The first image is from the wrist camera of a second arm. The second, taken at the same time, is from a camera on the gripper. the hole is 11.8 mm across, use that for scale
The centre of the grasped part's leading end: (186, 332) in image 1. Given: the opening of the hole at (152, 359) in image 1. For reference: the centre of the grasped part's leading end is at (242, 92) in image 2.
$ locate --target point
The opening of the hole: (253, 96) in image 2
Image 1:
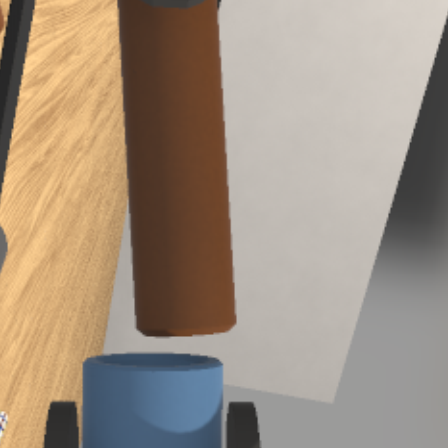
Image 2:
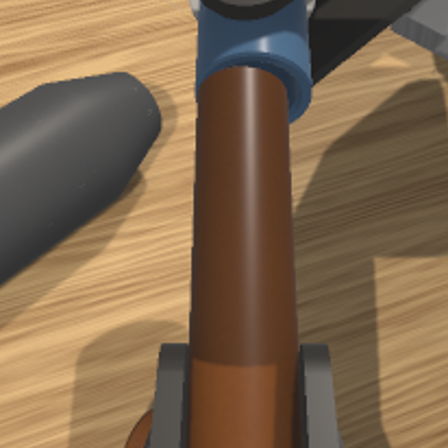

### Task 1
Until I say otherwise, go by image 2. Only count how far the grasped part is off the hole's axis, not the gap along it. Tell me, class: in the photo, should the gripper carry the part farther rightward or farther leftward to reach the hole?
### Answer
It should carry it farther rightward.
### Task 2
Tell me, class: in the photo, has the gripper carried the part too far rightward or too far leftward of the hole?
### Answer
It has carried it too far leftward.
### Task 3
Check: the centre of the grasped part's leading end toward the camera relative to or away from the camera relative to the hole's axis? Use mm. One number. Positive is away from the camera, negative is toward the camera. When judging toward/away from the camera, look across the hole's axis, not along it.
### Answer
-3.9
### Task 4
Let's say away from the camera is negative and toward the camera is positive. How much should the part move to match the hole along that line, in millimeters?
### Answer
-3.9 mm
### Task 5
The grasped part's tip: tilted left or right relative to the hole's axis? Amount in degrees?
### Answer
Left, 0.2°
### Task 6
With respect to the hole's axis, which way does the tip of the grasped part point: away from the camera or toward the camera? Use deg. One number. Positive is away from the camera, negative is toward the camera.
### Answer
-3.7
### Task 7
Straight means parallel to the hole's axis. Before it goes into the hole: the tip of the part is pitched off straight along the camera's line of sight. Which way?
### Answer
Toward the lens
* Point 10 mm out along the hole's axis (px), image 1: (153, 270)
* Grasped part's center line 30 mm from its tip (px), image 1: (171, 73)
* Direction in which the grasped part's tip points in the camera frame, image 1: [0.06, 1.00, -0.02]
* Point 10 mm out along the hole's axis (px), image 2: (254, 154)
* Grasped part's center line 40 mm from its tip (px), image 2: (243, 395)
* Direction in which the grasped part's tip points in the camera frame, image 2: [-0.01, -0.80, 0.61]
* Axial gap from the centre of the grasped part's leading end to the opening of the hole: 2.9 mm
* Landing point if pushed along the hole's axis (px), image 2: (242, 76)
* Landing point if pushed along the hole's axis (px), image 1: (186, 358)
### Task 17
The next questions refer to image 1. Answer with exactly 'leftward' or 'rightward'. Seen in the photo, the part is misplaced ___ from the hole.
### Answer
rightward
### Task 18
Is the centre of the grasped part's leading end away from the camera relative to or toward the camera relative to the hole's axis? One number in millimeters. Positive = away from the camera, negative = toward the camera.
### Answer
1.6
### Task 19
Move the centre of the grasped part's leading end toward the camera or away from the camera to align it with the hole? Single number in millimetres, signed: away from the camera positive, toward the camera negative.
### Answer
-1.6
